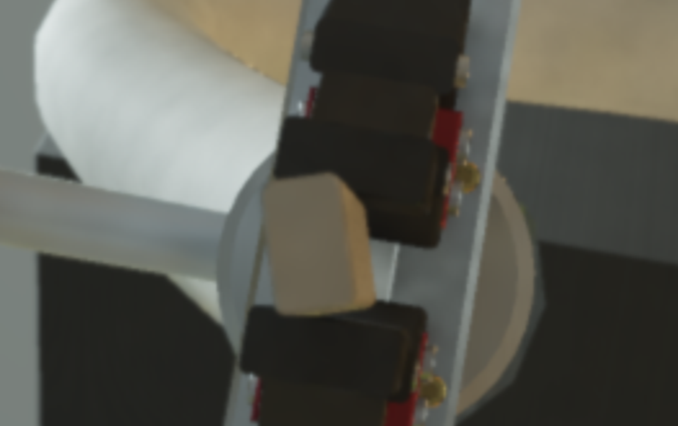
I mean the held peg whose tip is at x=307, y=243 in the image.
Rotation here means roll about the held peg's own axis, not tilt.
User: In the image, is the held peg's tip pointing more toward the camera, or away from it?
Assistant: Toward
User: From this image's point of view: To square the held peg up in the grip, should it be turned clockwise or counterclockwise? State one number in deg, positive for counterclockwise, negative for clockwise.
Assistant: -18
